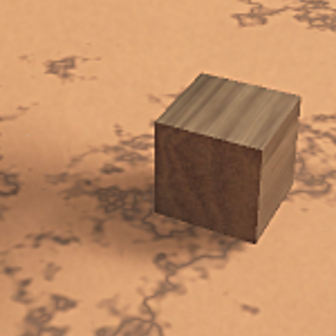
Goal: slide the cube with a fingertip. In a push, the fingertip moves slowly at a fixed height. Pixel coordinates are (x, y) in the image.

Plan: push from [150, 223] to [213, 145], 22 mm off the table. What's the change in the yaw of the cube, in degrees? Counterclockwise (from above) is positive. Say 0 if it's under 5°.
0

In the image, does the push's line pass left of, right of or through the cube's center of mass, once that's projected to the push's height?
Through it

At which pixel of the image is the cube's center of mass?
[227, 154]

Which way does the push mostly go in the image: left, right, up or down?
up
